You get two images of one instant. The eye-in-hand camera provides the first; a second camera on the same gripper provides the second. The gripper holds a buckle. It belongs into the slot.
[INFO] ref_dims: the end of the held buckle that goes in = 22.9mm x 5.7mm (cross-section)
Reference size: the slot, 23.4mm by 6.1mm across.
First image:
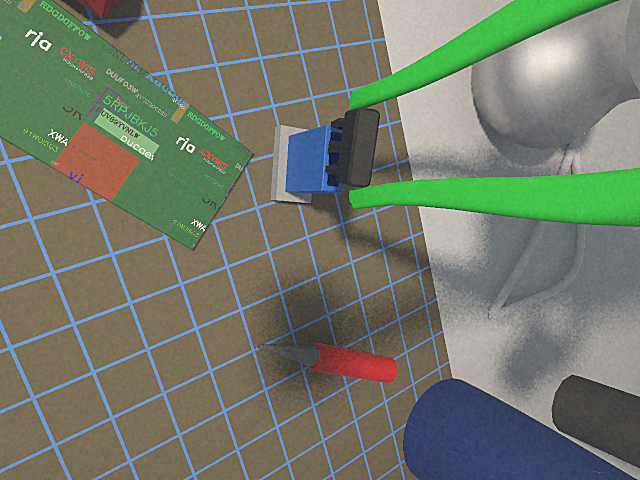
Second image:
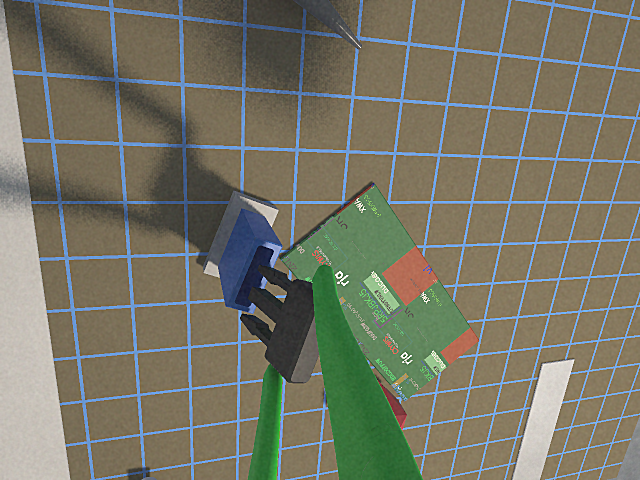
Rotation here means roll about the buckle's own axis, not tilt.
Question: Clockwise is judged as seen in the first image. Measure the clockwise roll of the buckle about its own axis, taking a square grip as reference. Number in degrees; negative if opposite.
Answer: 4
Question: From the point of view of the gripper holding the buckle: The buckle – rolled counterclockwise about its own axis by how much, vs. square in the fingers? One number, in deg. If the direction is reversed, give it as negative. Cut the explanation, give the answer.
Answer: -4
